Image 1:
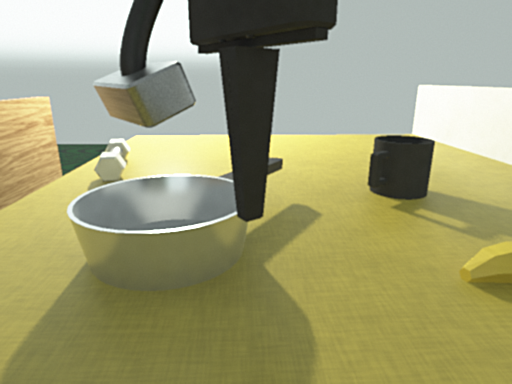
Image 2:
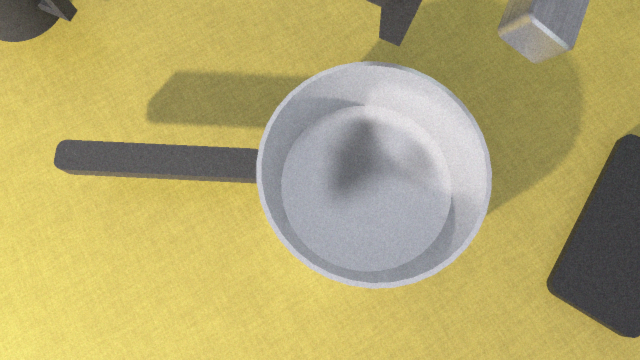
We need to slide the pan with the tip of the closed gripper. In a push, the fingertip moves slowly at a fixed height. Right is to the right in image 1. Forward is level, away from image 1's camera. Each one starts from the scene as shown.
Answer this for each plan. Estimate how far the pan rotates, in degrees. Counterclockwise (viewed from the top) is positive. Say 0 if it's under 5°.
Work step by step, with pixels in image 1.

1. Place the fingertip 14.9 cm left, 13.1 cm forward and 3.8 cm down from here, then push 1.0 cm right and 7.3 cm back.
Center of mass: (175, 228)
Path: (122, 207) to (106, 233)
Looking along the push, its line passes 6.4 cm right of the center of mass.
Pushing on the right turns it counterclockwise.
Answer: 29

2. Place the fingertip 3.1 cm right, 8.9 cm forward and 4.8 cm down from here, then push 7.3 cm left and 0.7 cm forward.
Center of mass: (175, 228)
Path: (281, 229) to (212, 226)
Looking along the push, its line passes 3.1 cm right of the center of mass.
Pushing on the right turns it counterclockwise.
Answer: 15

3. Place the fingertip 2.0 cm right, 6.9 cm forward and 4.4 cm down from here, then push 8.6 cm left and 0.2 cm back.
Center of mass: (175, 228)
Path: (272, 233) to (184, 234)
Looking along the push, its line passes 0.2 cm left of the center of mass.
That leaves almost no lever to turn it.
Answer: 0

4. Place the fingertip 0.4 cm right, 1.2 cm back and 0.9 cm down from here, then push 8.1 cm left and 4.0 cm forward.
Center of mass: (175, 228)
Path: (256, 236) to (160, 216)
Looking along the push, its line passes 3.7 cm left of the center of mass.
Pushing on the left turns it clockwise.
Answer: -20

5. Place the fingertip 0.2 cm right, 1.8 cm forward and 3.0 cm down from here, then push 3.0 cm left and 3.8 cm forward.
Center of mass: (175, 228)
Path: (252, 244) to (221, 226)
Looking along the push, its line passes 2.8 cm right of the center of mass.
Pushing on the right turns it counterclockwise.
Answer: 8
